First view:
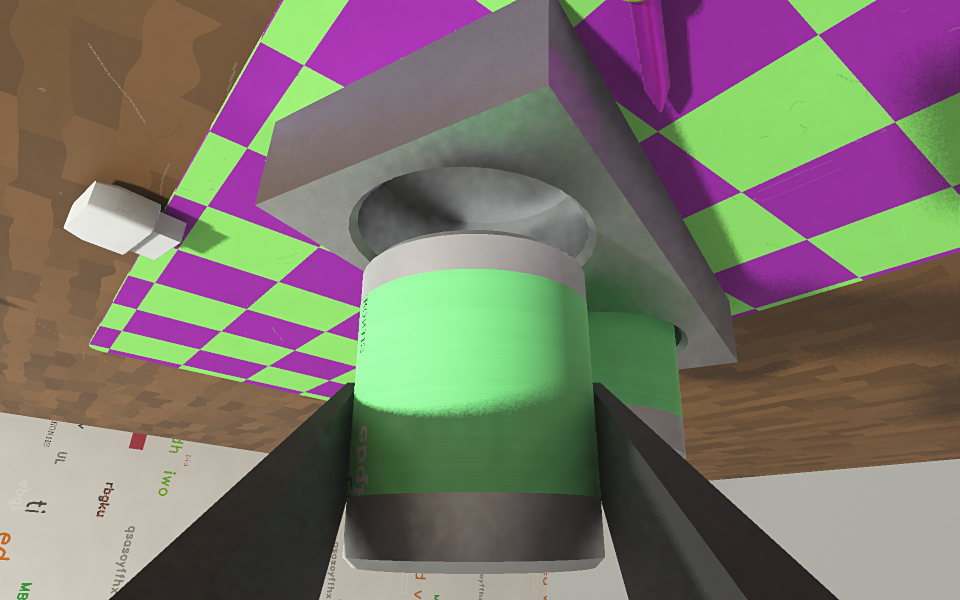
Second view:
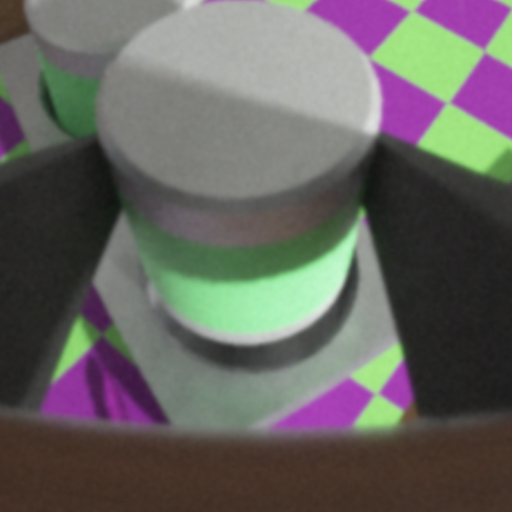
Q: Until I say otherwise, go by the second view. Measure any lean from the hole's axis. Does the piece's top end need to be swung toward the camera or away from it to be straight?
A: The top end needs to be swung toward the camera.
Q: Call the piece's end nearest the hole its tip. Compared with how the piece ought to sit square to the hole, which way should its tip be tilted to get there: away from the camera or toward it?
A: Away from the camera
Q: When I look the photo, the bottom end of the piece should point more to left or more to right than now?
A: left
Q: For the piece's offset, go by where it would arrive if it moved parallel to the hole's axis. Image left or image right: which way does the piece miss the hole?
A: Image left
